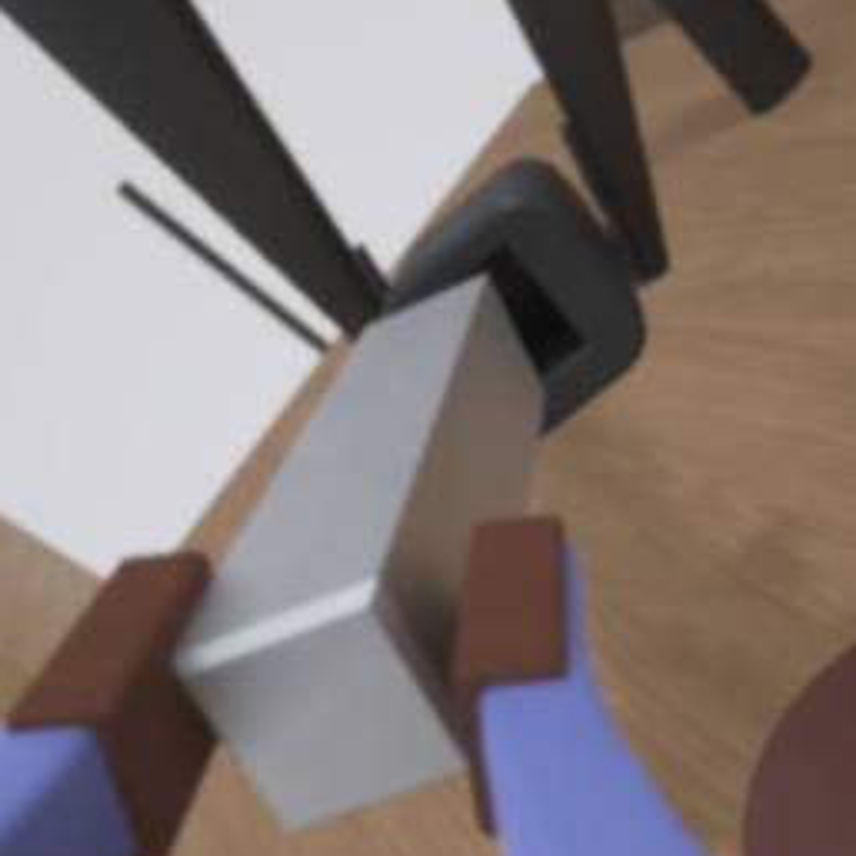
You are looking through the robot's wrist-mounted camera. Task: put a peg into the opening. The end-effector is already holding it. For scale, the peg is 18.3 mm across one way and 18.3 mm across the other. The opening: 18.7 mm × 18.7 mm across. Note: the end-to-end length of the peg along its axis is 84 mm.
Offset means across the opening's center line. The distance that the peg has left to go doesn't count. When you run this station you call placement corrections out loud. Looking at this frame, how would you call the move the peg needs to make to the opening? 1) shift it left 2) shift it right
2
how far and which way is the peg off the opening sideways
5.2 mm left
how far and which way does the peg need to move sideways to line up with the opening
5.2 mm right
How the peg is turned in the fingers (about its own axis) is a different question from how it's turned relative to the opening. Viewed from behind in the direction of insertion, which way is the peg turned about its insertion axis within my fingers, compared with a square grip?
Anticlockwise
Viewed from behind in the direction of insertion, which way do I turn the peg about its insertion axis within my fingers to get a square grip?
Clockwise
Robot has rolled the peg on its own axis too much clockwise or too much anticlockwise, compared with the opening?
clockwise
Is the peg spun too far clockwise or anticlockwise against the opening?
clockwise
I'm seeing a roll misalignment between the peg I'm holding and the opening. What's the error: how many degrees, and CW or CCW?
15° CW
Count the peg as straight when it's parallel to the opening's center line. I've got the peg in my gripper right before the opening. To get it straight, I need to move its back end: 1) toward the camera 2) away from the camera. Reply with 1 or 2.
1
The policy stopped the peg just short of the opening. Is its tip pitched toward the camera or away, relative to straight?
Its tip is pitched toward the camera.
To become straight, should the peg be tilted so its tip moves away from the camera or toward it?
It should be tilted so its tip moves away from the camera.
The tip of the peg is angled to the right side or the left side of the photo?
It is angled to the right side.
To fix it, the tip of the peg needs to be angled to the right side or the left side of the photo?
It needs to be angled to the left side.
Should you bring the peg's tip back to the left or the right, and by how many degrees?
The left, 2°
